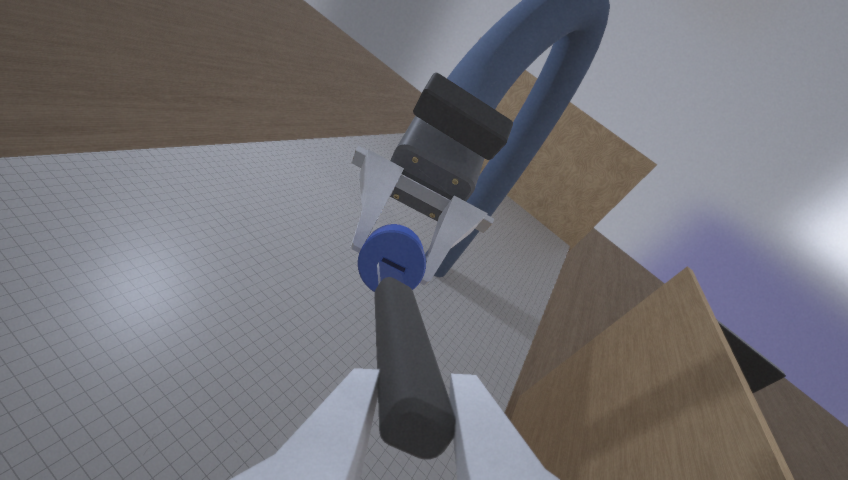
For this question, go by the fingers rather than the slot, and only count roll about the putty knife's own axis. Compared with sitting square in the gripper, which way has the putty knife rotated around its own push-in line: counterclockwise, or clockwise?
It has rotated clockwise, by 29 degrees.
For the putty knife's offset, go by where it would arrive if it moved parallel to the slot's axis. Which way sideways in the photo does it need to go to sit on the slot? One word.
right
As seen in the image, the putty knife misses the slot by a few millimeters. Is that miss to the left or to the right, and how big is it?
To the left, 2.0 mm
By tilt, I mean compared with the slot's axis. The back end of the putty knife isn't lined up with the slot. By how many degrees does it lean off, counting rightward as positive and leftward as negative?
+5°
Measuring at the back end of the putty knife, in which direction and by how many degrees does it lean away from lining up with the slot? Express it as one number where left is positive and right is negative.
-5°
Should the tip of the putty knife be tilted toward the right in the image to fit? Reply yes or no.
yes
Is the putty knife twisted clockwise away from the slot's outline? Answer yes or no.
Yes
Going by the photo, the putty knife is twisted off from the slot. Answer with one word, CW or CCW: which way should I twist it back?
CCW
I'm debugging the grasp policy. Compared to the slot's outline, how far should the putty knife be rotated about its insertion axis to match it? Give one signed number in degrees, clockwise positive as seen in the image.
-4°
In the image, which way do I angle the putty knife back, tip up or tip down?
Tip down
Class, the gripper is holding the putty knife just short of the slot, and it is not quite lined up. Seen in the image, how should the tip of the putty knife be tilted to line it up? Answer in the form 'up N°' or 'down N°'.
down 3°
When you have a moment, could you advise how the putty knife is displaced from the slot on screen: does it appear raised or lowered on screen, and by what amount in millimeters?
Raised, 3.5 mm
